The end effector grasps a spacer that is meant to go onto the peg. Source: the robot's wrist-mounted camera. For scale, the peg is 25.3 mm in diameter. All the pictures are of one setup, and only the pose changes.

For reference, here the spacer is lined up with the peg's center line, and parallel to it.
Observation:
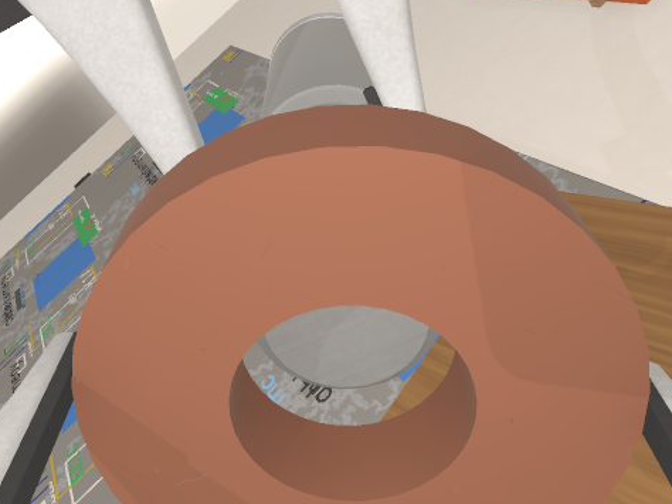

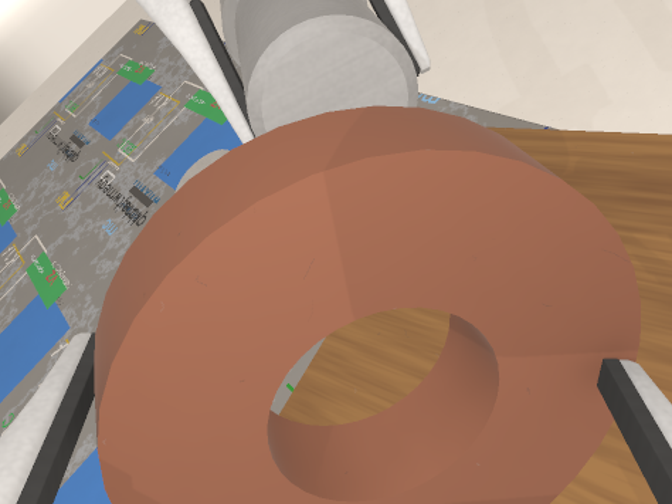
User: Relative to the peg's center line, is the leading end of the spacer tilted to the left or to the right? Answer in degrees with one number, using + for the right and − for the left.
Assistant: -9
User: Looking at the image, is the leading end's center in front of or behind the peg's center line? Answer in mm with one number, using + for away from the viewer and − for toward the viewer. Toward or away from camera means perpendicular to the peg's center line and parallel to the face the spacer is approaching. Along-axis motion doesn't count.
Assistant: 19
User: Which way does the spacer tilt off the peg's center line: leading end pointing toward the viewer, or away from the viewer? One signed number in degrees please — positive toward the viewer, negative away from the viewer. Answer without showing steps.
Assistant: 4

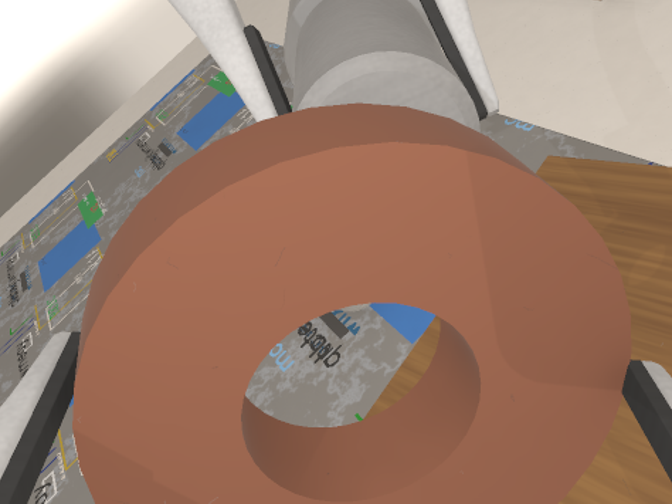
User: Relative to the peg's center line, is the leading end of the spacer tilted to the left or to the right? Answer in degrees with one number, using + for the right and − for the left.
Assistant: -12
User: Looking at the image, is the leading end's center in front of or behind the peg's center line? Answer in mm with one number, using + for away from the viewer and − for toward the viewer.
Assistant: 18

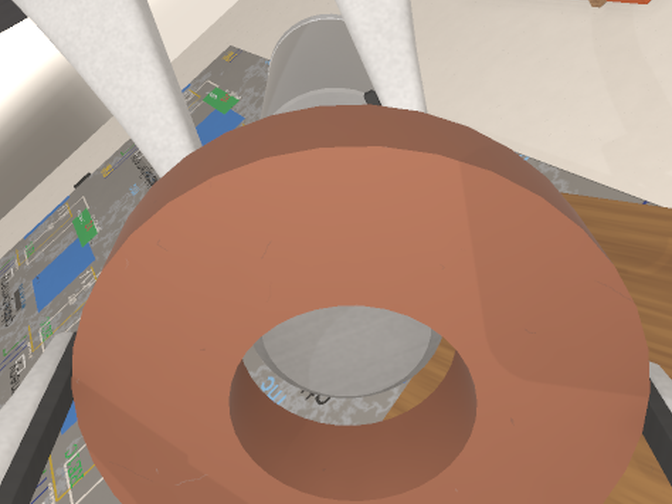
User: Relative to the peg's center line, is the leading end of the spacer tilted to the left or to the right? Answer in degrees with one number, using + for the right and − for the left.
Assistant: 0
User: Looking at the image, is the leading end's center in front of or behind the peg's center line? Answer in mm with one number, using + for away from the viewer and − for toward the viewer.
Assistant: 0
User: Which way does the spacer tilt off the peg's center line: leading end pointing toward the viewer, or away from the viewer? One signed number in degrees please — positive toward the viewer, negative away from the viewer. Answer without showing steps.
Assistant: 0

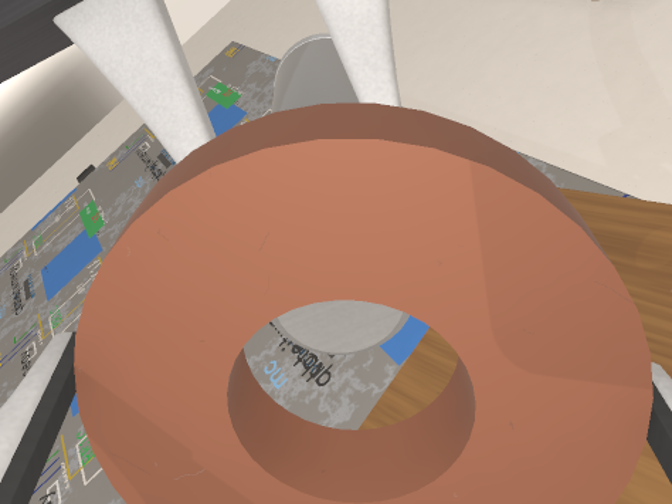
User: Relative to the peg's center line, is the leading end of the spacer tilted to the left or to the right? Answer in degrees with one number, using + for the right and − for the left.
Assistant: 3
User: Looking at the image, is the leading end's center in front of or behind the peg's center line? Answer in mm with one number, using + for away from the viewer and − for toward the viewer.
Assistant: -12
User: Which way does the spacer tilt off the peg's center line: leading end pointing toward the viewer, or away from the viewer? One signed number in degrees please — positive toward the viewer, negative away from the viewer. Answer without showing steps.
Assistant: -3

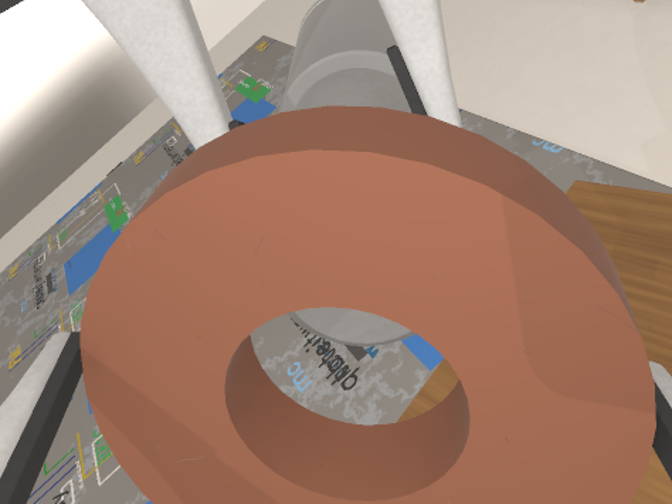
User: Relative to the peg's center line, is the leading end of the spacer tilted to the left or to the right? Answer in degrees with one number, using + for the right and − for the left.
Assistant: 7
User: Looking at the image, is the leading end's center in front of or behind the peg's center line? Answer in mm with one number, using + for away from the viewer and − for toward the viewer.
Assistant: 5
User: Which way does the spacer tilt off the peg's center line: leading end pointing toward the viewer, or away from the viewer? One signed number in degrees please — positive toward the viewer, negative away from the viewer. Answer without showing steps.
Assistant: 1

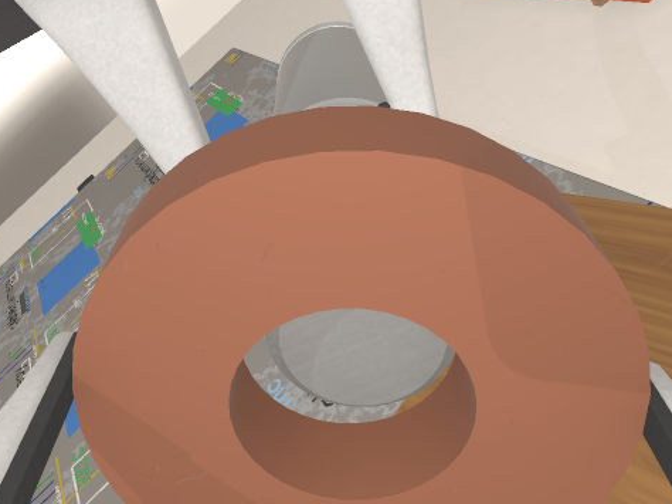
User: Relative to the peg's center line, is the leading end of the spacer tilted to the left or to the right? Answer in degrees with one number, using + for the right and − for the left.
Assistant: 1
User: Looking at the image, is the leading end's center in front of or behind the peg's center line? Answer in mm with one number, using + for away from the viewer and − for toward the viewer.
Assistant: -2
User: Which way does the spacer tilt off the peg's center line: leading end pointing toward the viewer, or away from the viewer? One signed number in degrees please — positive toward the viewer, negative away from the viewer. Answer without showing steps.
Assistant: 1
